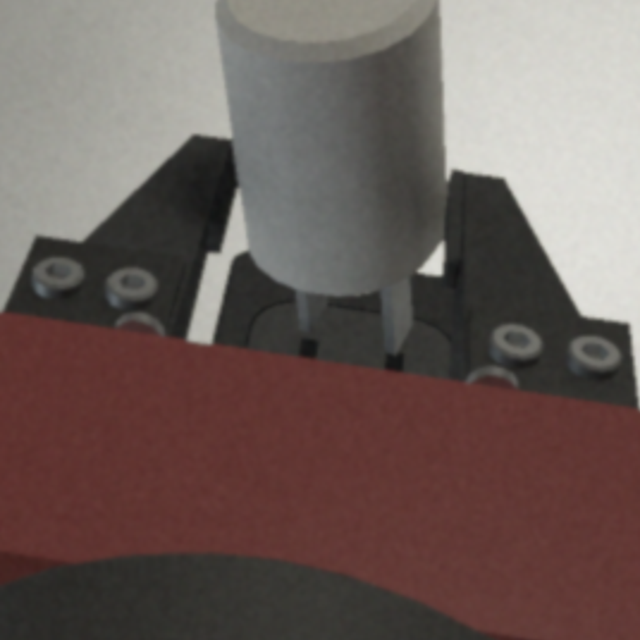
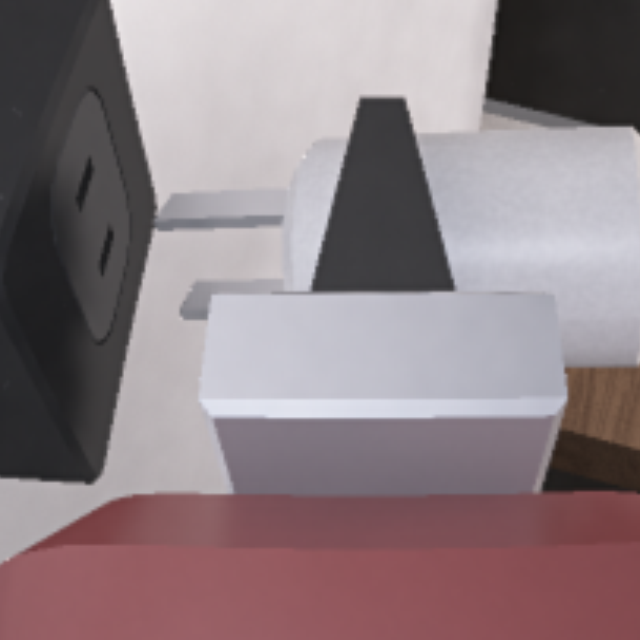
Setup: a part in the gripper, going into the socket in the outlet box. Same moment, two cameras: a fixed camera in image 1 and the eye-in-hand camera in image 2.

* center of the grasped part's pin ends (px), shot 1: (356, 329)
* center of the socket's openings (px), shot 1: (350, 361)
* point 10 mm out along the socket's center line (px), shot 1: (358, 309)
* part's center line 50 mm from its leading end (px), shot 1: (329, 29)
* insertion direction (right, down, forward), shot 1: [-0.06, 0.83, 0.56]
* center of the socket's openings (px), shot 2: (95, 218)
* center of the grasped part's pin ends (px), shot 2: (174, 257)
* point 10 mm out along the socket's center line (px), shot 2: (170, 219)
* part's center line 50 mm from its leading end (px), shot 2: (592, 246)
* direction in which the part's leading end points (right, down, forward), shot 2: [-0.98, 0.02, 0.19]
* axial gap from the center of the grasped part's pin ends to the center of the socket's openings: 11.5 mm
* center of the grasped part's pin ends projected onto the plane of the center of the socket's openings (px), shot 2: (85, 255)
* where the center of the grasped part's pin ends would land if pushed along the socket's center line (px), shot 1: (347, 390)

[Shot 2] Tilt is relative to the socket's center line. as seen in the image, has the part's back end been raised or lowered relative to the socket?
it's been raised.

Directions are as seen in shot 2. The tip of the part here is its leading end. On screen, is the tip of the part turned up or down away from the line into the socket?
down

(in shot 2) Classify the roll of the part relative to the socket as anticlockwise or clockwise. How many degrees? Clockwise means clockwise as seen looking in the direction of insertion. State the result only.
clockwise, 18 degrees

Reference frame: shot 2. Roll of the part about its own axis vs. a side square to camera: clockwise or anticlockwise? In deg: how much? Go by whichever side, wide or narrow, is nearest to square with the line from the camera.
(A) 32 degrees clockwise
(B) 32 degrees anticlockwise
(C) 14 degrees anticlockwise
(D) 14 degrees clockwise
B

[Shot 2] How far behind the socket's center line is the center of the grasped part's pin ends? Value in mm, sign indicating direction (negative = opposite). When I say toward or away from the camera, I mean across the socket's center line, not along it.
-4.0

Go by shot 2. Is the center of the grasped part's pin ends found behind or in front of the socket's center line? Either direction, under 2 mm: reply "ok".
in front

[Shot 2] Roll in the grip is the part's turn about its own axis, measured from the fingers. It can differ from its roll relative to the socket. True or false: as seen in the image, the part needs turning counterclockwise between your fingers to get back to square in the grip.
True

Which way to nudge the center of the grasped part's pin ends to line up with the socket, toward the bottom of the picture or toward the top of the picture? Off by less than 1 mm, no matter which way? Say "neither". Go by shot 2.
up

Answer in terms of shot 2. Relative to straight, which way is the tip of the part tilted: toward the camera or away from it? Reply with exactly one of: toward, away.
away

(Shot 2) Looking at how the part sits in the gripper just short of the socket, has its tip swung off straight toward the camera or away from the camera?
Its tip has swung 11° away from the camera.

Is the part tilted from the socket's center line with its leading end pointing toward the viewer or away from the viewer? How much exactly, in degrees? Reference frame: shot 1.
away, 5 degrees

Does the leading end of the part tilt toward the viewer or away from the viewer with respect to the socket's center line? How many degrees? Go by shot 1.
away, 5 degrees
